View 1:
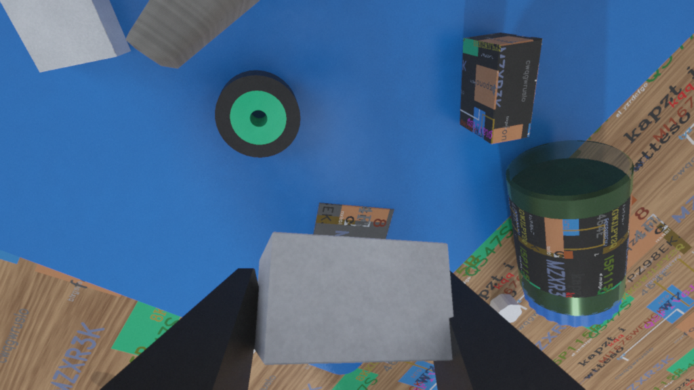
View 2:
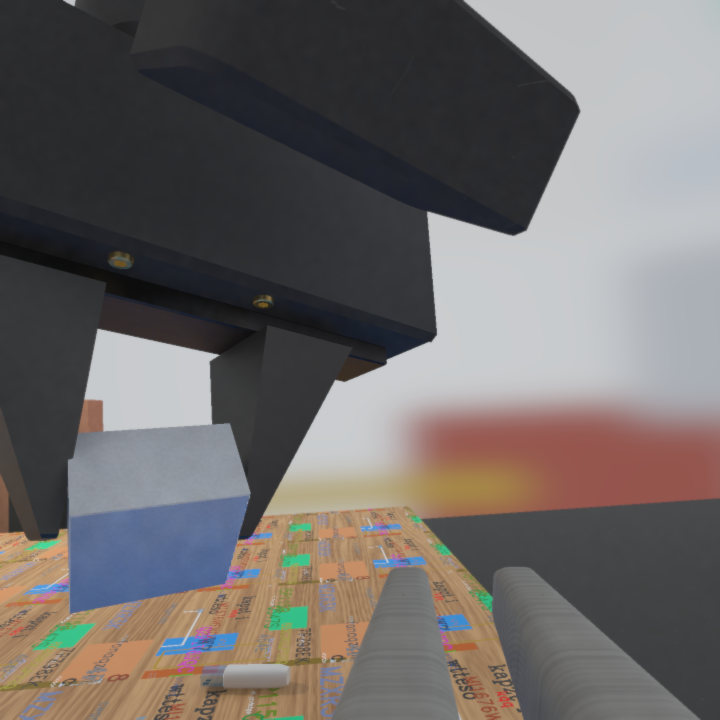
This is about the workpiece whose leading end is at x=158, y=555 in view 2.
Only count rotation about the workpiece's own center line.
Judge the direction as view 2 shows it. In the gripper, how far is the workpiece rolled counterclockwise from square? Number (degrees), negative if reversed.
16
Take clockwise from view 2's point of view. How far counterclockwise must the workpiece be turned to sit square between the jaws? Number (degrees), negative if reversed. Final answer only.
-16
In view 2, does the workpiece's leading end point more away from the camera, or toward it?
toward
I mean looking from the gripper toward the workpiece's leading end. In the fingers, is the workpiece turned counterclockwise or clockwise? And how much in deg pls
16° clockwise
